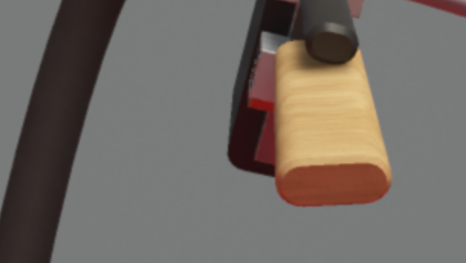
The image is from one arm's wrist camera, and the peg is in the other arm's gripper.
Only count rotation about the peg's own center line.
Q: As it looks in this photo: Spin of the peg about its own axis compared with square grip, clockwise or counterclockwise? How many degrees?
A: 18° counterclockwise
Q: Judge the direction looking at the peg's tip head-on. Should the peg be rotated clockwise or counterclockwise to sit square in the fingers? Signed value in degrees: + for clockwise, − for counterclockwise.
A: 18
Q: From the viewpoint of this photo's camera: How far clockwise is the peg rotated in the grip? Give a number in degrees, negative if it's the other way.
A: -18
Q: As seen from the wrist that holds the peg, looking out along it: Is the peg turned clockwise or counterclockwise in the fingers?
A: clockwise
